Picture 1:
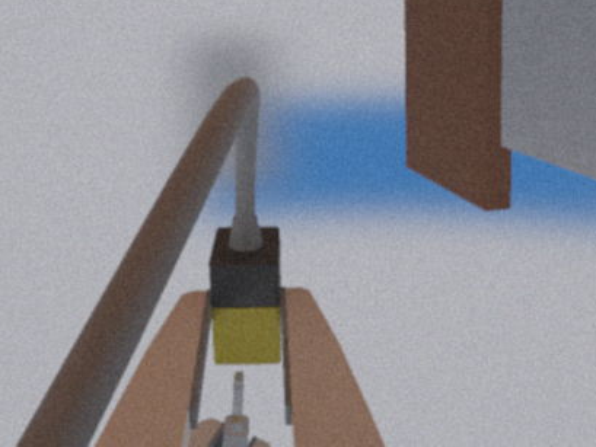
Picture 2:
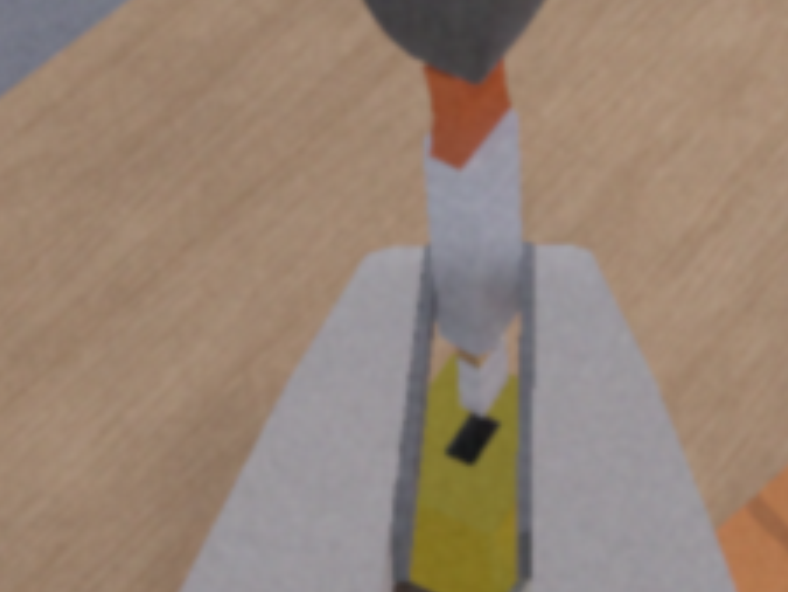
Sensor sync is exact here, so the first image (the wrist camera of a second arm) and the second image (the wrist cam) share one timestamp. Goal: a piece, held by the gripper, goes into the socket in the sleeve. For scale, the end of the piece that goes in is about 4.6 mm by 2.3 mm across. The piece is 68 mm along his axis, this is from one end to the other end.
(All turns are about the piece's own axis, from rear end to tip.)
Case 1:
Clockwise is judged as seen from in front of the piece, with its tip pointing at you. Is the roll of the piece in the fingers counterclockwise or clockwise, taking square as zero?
Counterclockwise
